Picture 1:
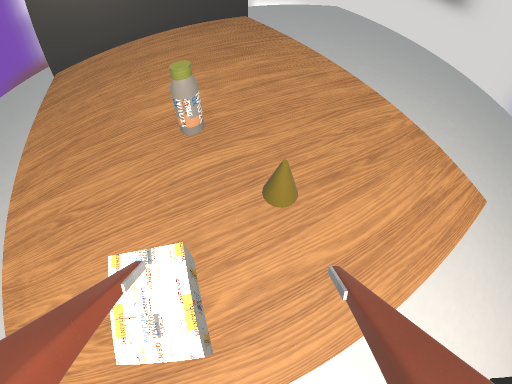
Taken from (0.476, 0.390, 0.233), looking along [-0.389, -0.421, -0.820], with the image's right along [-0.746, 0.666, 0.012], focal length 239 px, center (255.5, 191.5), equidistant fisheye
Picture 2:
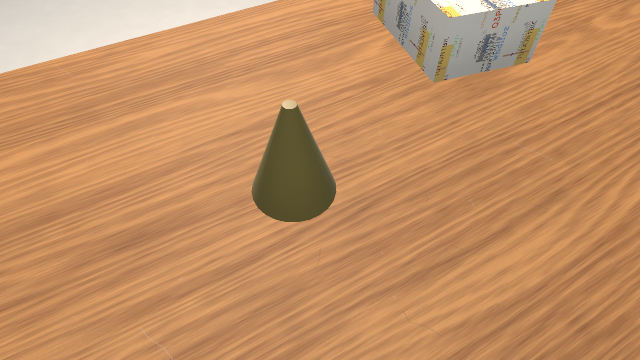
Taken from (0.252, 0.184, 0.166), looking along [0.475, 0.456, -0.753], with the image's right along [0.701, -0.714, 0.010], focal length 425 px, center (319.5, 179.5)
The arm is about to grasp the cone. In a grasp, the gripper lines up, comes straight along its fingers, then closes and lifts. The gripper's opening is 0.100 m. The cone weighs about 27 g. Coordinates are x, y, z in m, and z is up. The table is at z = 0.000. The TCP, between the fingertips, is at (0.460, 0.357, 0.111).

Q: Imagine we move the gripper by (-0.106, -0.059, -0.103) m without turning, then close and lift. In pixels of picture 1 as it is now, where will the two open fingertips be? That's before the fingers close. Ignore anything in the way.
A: (236, 197) and (323, 197)

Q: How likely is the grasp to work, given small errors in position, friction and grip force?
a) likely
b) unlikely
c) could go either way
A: b

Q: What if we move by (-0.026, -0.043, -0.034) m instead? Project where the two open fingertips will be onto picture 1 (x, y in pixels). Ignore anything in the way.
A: (164, 216) and (294, 219)

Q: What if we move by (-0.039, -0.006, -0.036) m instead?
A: (204, 242) and (341, 242)
